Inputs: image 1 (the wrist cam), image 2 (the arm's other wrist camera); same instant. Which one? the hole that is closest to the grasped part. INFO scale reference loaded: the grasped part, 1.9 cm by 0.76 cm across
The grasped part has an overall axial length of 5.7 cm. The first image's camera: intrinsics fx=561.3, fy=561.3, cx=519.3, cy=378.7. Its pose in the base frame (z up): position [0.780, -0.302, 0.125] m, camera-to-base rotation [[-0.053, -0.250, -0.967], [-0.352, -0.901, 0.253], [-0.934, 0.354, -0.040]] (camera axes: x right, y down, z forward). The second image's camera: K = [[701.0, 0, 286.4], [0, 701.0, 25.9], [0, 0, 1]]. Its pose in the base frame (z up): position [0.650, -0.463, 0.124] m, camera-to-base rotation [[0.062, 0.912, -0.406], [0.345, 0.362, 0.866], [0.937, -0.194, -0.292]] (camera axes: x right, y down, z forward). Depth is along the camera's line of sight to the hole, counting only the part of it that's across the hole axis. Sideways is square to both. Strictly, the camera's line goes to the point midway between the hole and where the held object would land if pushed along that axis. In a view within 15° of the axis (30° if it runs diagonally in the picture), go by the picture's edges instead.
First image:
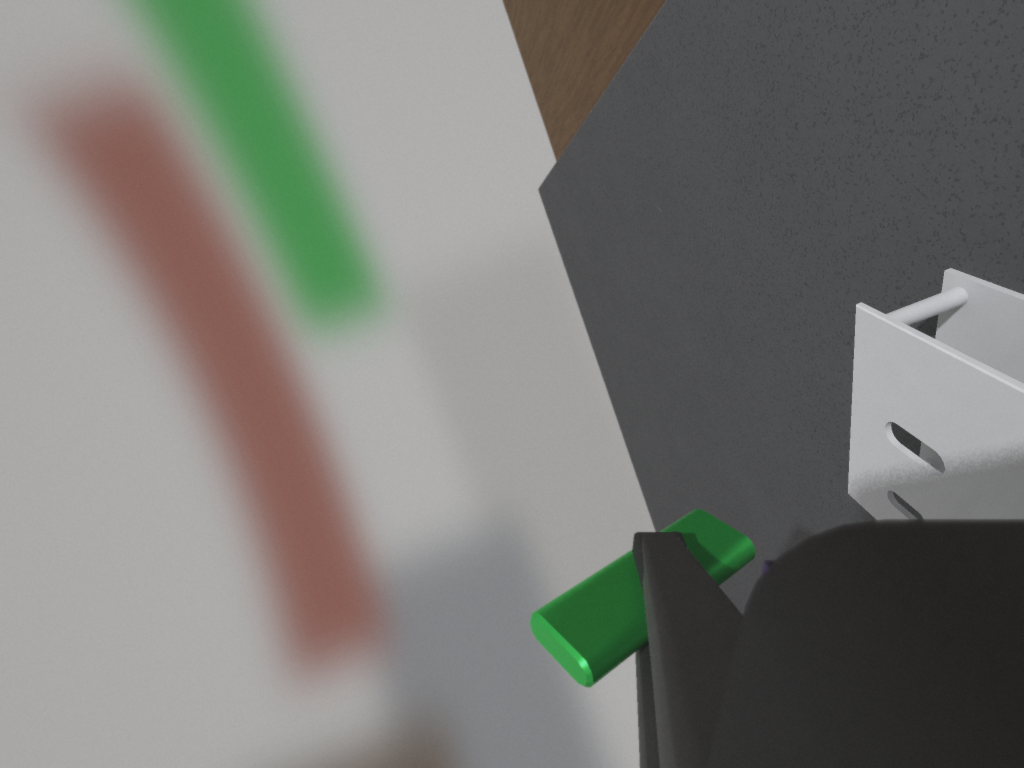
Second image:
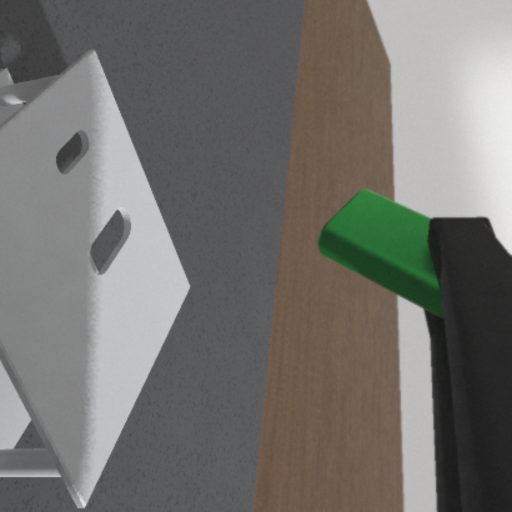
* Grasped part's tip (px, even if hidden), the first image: (723, 532)
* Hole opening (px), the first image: (913, 447)
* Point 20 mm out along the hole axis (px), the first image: (844, 475)
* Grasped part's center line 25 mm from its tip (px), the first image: (660, 577)
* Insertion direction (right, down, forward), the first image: [0.93, -0.35, 0.04]
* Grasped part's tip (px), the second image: (341, 218)
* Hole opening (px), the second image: (111, 239)
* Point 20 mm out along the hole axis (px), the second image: (188, 230)
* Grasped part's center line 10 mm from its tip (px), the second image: (384, 239)
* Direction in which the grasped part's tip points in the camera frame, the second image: [-0.80, -0.26, 0.54]
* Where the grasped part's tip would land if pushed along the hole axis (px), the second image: (106, 246)
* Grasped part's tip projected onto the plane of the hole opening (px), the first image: (921, 454)
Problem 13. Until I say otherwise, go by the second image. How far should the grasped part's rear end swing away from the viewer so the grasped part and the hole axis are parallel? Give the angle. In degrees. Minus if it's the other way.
12
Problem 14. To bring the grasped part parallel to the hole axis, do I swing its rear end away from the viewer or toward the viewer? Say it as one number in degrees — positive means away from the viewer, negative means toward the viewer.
12
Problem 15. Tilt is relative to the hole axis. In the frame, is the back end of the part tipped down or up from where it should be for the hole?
down
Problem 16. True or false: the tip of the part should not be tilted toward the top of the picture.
True
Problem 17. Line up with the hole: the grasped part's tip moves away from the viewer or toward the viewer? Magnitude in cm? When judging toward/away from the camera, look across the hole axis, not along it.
0.23 cm away
